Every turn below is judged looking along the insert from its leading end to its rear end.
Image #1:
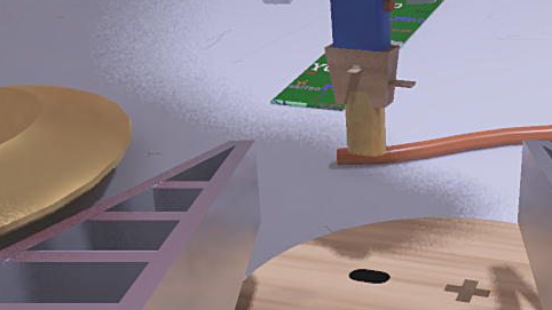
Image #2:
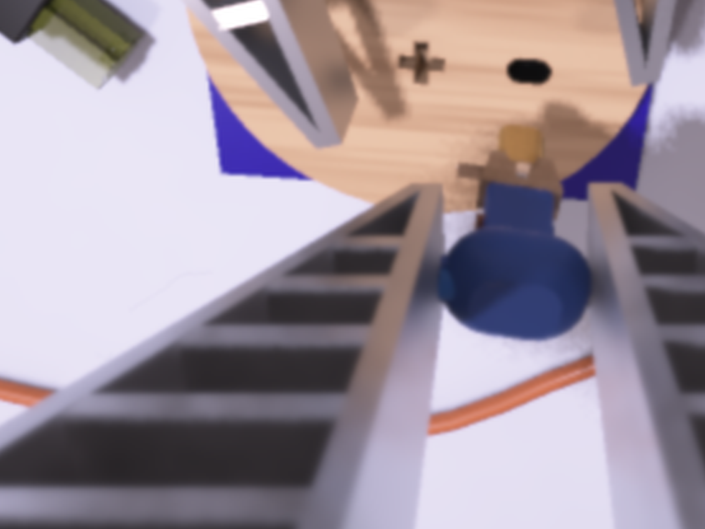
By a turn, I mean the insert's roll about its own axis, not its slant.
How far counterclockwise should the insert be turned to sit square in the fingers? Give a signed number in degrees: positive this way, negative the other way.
-9
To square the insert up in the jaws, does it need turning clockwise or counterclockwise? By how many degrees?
clockwise, 9°
